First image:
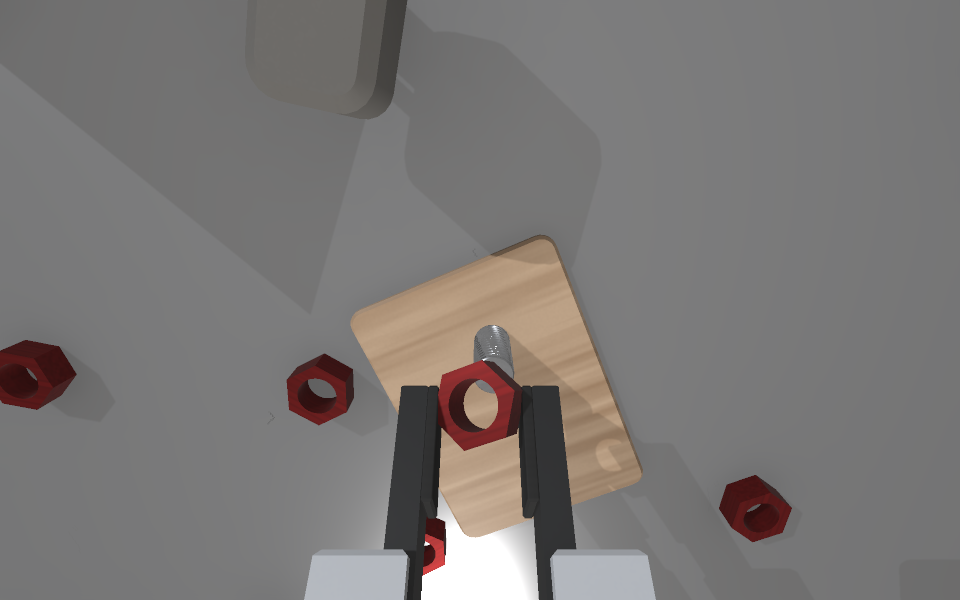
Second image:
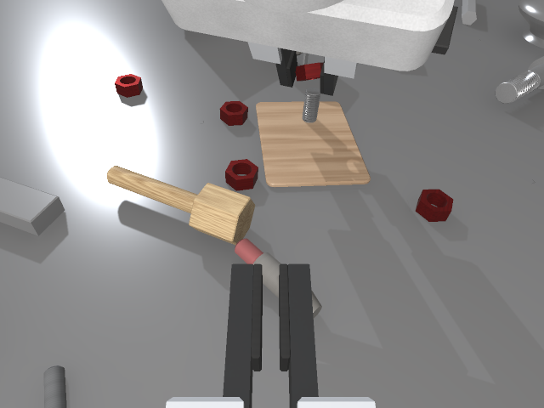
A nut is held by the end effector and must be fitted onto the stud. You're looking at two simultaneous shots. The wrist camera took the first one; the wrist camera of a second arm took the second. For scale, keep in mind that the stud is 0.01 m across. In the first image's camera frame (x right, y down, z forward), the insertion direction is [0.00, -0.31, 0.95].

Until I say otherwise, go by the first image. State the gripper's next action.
Tilt the nut's tail end 18° right and 28° away from the camera, pivoting on its leading end. Move the nut 2 mm right and 2 mm toward the camera. Then push it straight on.
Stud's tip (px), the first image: (493, 375)
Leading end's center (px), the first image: (486, 403)
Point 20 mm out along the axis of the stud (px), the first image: (496, 422)
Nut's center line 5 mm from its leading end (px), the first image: (478, 404)
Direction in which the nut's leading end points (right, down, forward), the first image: [0.34, 0.16, 0.93]
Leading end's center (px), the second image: (311, 79)
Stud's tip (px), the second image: (313, 90)
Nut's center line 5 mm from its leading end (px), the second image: (310, 70)
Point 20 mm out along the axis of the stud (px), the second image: (317, 60)
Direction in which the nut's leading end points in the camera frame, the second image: [0.14, 0.96, 0.23]
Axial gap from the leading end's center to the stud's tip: 9 mm
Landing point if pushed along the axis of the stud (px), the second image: (309, 91)
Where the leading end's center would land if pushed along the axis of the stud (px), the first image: (485, 384)

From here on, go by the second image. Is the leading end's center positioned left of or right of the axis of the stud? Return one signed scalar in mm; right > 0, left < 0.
-2

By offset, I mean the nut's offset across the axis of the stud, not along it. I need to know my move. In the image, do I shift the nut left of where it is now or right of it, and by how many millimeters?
Right of it, 2 mm
